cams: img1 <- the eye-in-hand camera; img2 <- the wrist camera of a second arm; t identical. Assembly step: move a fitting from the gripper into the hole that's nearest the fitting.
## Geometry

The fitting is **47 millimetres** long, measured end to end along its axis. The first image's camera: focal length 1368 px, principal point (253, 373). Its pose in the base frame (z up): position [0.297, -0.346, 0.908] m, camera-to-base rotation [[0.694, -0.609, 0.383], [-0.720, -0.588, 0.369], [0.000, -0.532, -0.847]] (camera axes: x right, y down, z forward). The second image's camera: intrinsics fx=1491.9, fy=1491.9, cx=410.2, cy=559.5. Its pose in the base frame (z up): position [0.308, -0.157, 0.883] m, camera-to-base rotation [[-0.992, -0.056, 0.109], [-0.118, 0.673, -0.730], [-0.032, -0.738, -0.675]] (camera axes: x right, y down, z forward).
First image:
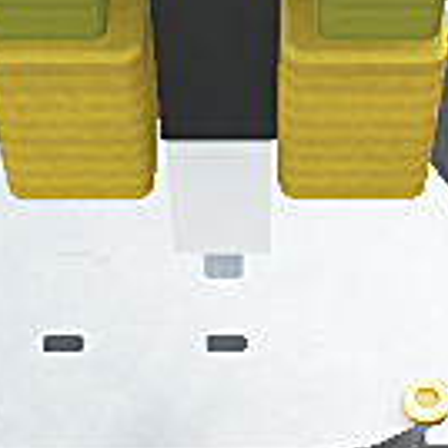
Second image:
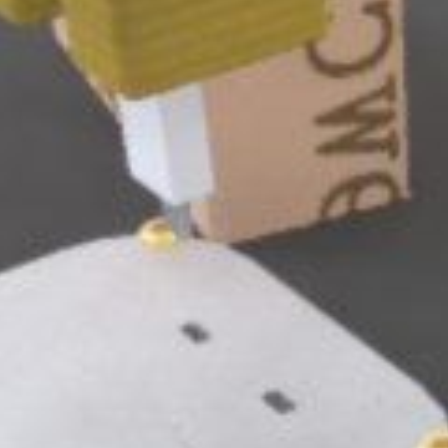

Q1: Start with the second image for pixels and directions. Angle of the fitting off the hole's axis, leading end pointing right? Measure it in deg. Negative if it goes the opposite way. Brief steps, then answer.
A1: Leading end at (180, 232)
10 mm back along its center line: (166, 144)
If it were straight, that would be at (166, 144)
The difference has a component of 0.0 px left
At about 10.1 px/mm, that's 0.0 / 10.1 = 0.0 mm
Its rear end leans asin(0.0 / 10) = 0° that way
Answer: 0

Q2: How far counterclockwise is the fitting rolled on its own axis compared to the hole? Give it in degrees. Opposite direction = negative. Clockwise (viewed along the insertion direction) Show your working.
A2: Across its leading end, its midline runs from (173, 235) to (186, 230)
Matched to the hole, that would run from (173, 235) to (186, 230)
So it's rolled about 0°
Answer: 0
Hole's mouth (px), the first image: (226, 343)
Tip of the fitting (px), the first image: (223, 271)
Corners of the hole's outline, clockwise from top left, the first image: (205, 334), (247, 334), (247, 352), (205, 352)
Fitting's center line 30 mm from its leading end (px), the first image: (216, 37)
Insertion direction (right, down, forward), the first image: [0.00, 0.53, 0.85]
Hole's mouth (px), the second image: (195, 332)
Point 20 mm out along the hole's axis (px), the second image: (169, 166)
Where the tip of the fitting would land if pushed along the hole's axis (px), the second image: (195, 332)
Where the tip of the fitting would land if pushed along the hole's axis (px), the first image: (226, 343)

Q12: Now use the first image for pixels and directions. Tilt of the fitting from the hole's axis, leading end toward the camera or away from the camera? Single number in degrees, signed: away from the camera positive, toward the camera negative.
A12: 0
